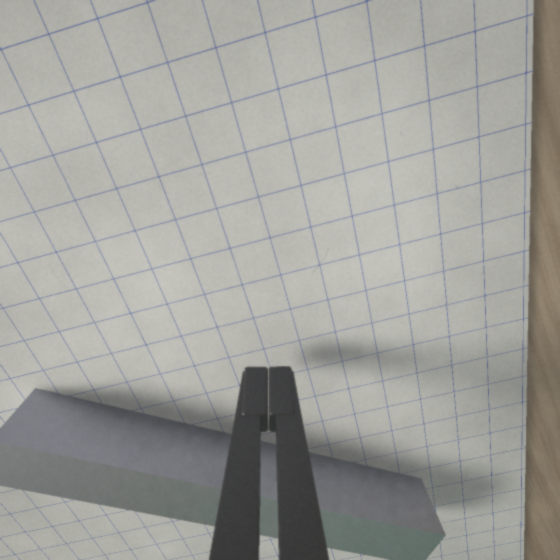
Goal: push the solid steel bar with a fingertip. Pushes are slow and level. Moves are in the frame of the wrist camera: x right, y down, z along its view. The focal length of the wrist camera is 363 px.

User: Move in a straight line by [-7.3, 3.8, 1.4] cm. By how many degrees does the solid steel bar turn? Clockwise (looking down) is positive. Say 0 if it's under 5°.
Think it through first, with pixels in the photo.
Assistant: The push goes from [268, 375] to [91, 459].
In the photo, it goes mostly left.
The center of mass is at [236, 480].
The push's line passes above the center of mass.
Pushing left, above the center of mass, turns it counterclockwise.
Answer: -13

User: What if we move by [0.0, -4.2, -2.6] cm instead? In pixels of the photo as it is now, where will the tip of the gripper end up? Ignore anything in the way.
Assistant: [265, 257]

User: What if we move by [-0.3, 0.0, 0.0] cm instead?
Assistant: [259, 375]

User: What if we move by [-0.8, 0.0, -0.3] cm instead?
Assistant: [246, 377]

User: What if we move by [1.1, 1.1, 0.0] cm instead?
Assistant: [297, 404]

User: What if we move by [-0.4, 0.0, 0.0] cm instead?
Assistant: [257, 374]

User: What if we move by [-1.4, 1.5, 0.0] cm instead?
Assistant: [230, 415]

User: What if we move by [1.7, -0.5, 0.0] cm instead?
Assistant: [314, 361]
